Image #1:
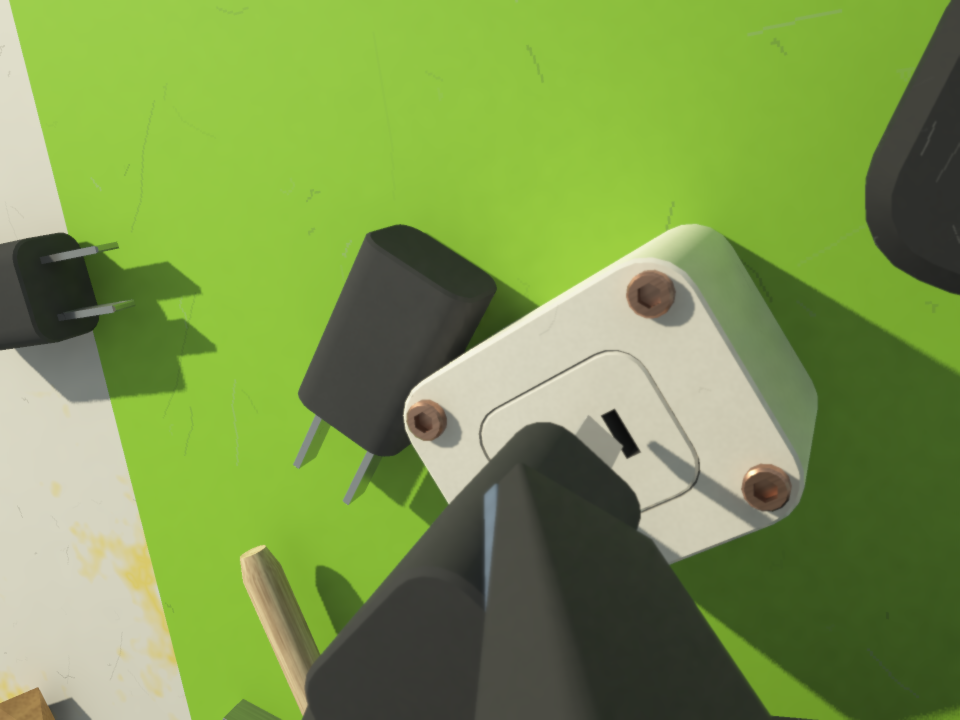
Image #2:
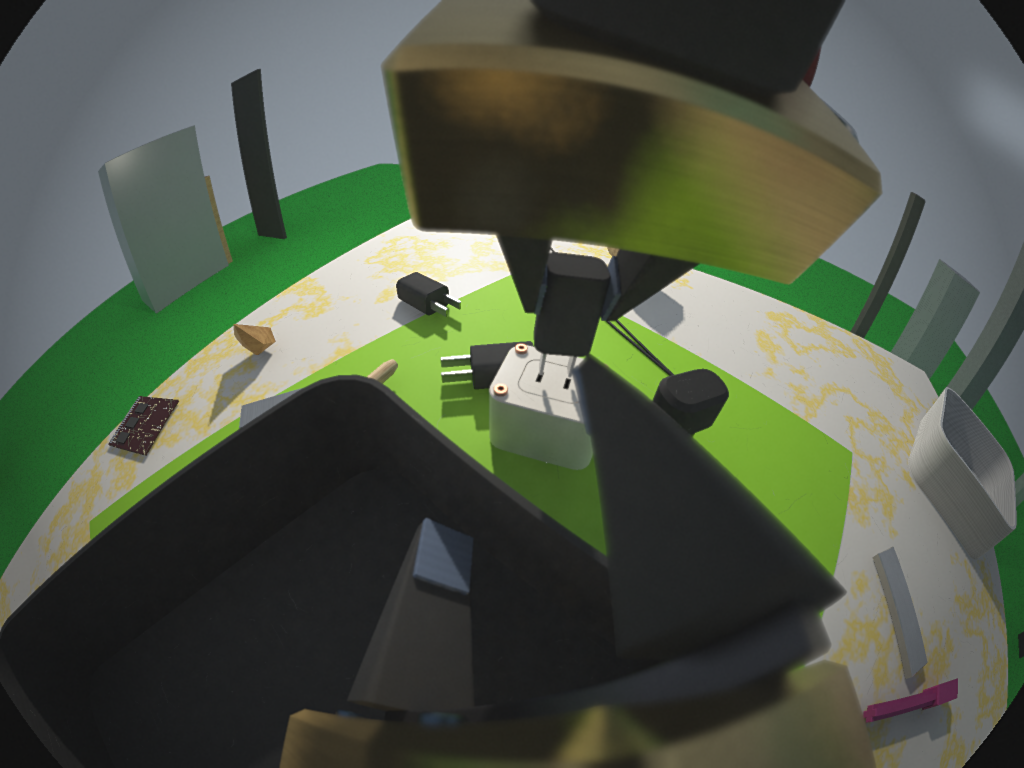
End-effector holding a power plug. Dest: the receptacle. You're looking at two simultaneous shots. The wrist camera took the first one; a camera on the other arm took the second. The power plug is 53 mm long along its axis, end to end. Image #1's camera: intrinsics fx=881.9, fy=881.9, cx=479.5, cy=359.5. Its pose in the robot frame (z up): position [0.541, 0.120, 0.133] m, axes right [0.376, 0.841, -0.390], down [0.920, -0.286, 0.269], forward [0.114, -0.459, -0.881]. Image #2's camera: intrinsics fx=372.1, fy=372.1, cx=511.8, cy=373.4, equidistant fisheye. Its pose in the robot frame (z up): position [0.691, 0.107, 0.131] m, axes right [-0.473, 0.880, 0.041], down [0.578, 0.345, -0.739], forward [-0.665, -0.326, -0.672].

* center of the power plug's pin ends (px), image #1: (573,462)
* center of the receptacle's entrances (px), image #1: (584,451)
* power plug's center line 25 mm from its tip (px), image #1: (521,546)
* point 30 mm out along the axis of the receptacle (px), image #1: (509,545)
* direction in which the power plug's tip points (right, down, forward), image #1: [0.33, -0.28, 0.90]
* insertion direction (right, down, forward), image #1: [0.39, -0.27, 0.88]
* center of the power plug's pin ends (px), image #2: (554,371)
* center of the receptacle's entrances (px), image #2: (553,380)
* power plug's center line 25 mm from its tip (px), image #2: (564,327)
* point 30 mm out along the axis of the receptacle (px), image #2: (561,325)
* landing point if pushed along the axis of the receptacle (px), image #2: (553,379)
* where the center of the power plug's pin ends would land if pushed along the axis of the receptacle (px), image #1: (583,449)
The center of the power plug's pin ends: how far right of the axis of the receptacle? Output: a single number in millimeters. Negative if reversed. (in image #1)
-0.2
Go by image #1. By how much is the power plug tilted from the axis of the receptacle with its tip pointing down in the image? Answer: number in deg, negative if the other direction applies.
0
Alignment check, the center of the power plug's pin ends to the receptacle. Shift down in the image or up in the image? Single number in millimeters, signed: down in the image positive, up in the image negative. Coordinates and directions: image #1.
0.3
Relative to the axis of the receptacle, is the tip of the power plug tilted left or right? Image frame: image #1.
left
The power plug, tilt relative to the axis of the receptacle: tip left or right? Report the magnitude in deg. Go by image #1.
4° left
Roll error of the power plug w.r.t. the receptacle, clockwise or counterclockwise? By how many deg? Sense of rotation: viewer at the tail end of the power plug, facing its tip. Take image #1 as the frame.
17° counterclockwise
